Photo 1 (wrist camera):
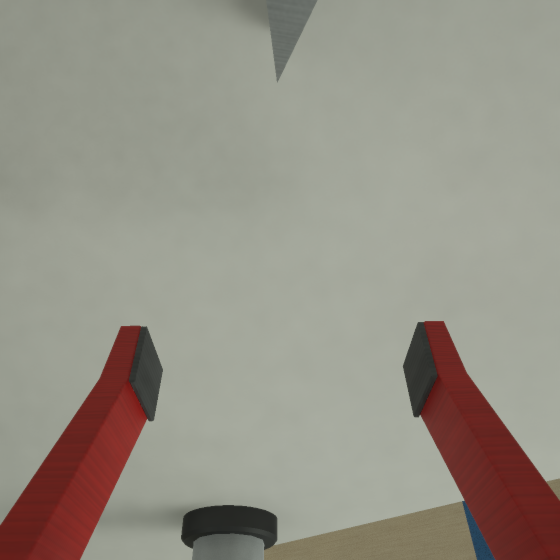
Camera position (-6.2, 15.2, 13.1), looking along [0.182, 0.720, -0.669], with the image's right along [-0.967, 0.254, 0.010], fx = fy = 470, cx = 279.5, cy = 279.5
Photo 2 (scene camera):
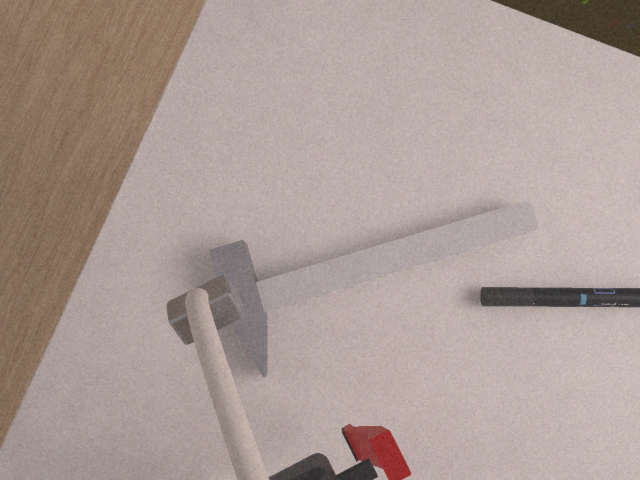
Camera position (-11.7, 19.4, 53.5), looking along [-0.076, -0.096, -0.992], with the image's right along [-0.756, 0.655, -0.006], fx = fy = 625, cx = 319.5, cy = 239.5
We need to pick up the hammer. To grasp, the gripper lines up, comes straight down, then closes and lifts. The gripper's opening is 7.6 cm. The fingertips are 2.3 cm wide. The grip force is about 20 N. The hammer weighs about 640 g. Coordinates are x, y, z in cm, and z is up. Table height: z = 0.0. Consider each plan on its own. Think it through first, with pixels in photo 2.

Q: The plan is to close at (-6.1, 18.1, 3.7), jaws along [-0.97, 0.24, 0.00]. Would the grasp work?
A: Open fingertips: (215, 373) and (301, 329)
Their height above the table: 3.7 cm
Way in: clear.
Between the pads: nothing. They close 0.8 cm short of it.
Answer: No.

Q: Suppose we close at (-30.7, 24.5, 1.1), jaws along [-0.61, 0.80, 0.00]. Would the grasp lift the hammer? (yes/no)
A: Open fingertips: (487, 206) and (576, 224)
Their height above the table: 1.1 cm
Way in: a finger hits the hammer at (488, 217).
Answer: no
